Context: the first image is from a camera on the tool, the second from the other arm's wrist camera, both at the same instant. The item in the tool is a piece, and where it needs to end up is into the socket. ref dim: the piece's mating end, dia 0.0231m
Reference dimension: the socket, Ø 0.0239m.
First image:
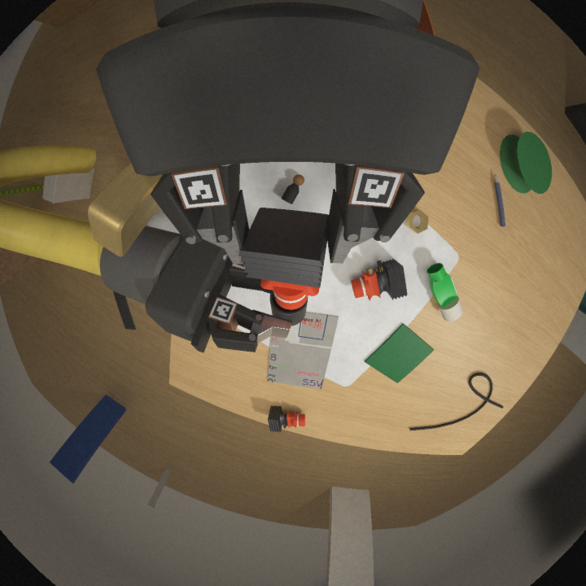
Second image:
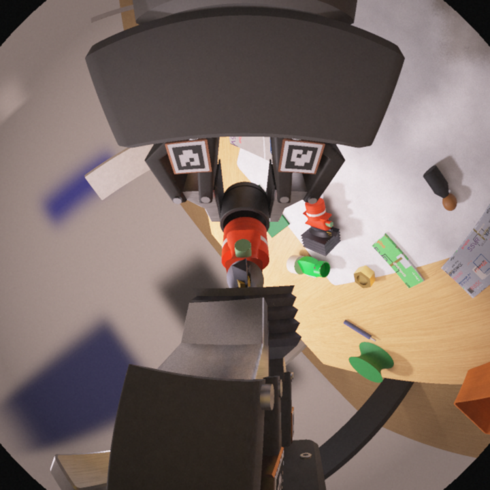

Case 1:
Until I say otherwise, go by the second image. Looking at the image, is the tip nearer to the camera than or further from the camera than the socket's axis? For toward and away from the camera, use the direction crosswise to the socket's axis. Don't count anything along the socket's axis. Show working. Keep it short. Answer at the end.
The second image: tip at [245, 231], socket at [244, 226]
The first image: tip at [291, 295], socket at [288, 297]
Let g be the gap along the axis, d the offset away from the second image's camera, and s the offset to the right in the second image
s ≈ 0.2 mm
In the second image it looks 3.2 mm out along the axis: 0.74 g + 0.67 d = 3.2
In the first image it looks 1.8 mm across the axis (right is positive): 0.96 d + 0.27 s = 1.8
Solving: g = 2.7 mm, d = 1.8 mm
Answer: Further
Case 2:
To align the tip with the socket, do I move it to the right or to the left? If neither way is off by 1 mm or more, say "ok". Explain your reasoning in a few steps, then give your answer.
Tip at [245, 231], socket at [244, 226]
Gap along the axis ≈ 2.6 mm
Pushed straight in, it lands at [245, 228]
Its miss has a component of 0.4 px to the right
Scale that way ≈ 1.83 px/mm
Offset = 0.4 / 1.83 = 0.2 mm
Answer: ok
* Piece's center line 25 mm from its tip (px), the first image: [289, 275]
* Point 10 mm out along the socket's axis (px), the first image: [288, 290]
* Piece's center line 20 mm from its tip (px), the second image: [245, 262]
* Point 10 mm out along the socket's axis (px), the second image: [244, 240]
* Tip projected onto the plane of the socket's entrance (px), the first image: [291, 297]
